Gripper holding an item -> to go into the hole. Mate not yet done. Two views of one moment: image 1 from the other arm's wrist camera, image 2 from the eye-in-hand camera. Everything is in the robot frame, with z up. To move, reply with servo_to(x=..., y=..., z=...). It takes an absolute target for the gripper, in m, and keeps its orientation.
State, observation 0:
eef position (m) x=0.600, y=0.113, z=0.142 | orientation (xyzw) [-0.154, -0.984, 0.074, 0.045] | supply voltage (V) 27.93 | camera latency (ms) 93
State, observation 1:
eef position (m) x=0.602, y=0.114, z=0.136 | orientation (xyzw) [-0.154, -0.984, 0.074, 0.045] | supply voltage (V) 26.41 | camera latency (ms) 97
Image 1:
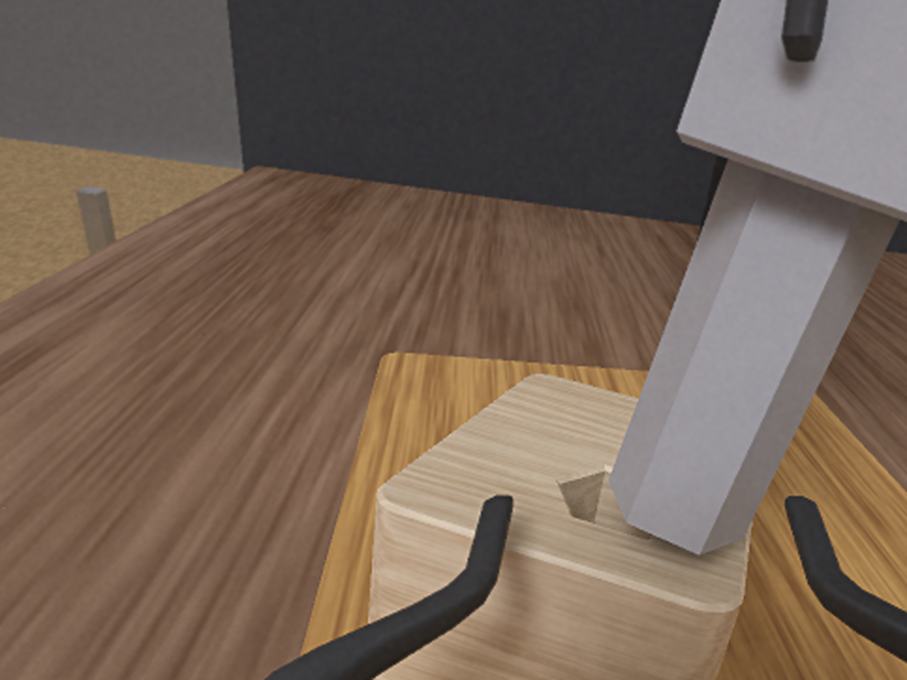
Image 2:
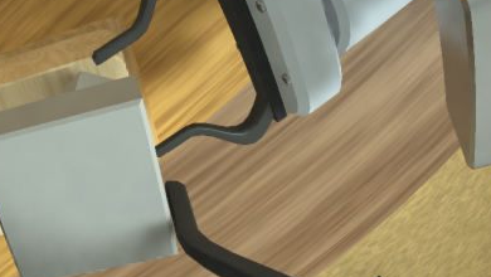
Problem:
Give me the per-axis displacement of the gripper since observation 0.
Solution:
x=0.002, y=0.001, z=-0.006
